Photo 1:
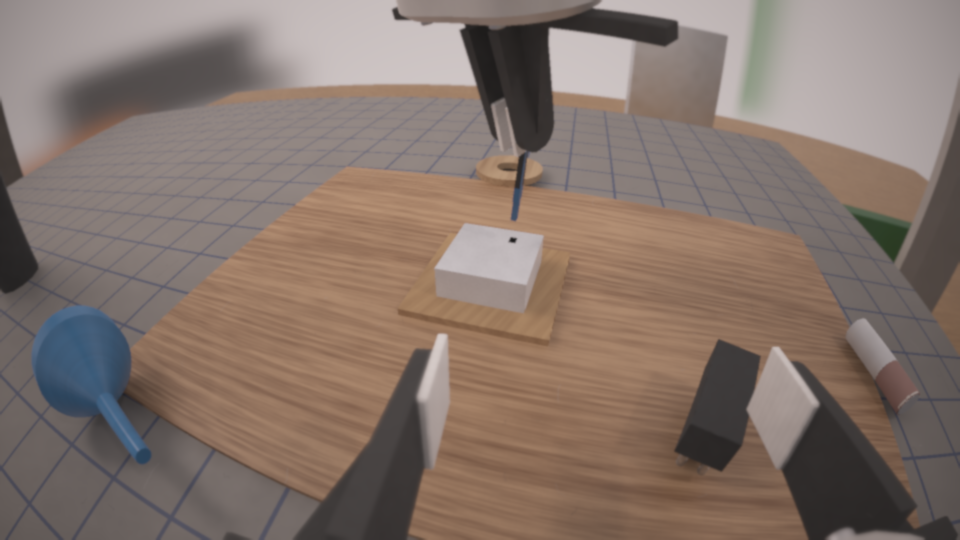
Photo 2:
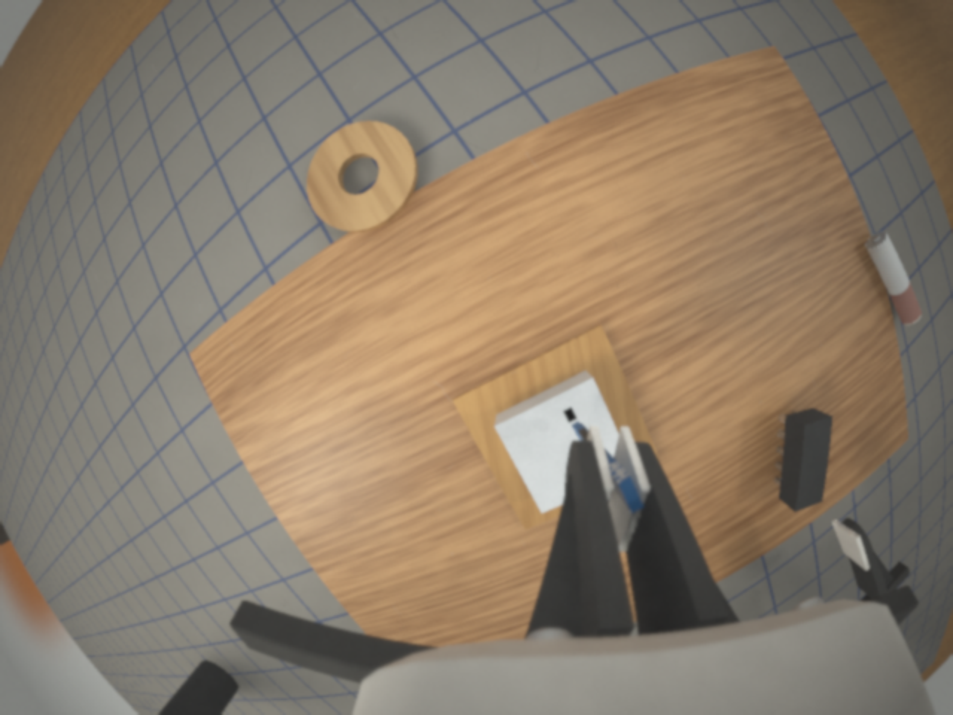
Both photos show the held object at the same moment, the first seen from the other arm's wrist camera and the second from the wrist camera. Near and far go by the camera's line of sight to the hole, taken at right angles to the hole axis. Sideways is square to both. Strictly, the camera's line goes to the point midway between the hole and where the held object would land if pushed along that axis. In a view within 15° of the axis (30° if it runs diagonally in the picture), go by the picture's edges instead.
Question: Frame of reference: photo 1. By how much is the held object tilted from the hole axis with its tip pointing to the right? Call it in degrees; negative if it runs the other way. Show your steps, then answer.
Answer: Tip at [514, 219]
20 mm back along its center line: [520, 176]
If it were straight, that would be at [516, 177]
The difference has a component of 4.2 px to the right
At about 2.4 px/mm, that's 4.2 / 2.4 = 1.8 mm
Its back end leans asin(1.8 / 20) = 5° that way, so its tip points to the left
Final answer: -5
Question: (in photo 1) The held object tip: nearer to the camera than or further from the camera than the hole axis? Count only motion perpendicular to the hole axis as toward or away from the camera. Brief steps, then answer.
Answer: Photo 1: tip at [514, 219], hole at [512, 240]
Photo 2: tip at [577, 428], hole at [570, 415]
Let g be the gap along the axis, d the offset away from photo 1's camera, and s the offset to the right in photo 1
s ≈ 0.0 mm
In photo 1 it looks 9.2 mm out along the axis: 0.86 g + 0.52 d = 9.2
In photo 2 it looks 4.9 mm out along the axis: 0.31 g - 0.92 d - 0.22 s = 4.9
Solving: g = 11.6 mm, d = -1.4 mm
Final answer: Nearer
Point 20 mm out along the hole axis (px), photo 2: [578, 433]
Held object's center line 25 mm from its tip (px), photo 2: [593, 447]
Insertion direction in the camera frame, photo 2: [0.10, -0.15, 0.98]
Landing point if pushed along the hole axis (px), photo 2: [572, 417]
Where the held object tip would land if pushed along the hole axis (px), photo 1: [512, 241]
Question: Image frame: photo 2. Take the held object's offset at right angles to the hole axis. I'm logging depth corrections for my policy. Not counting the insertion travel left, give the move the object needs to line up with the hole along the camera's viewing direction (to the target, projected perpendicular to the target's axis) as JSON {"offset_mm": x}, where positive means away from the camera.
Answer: {"offset_mm": -1.4}
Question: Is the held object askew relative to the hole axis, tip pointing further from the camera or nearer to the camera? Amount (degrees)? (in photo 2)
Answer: 5° further
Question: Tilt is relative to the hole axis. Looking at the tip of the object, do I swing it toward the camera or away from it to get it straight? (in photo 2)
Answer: Toward
